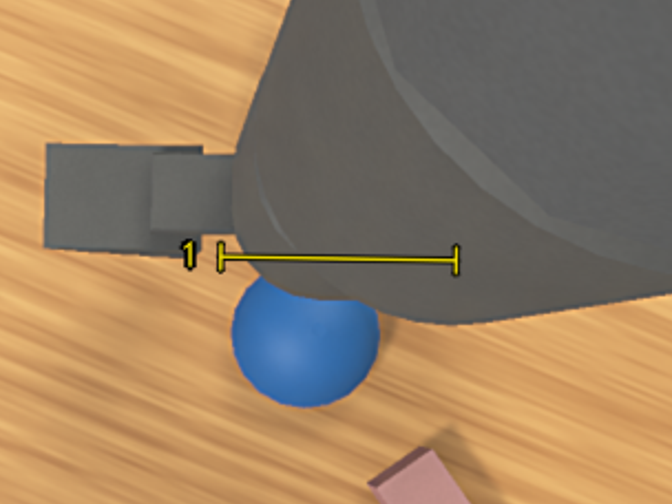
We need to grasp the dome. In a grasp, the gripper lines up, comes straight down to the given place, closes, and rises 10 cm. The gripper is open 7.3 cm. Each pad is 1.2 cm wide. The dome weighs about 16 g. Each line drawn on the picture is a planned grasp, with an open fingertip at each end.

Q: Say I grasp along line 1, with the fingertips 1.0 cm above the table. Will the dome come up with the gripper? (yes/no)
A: no
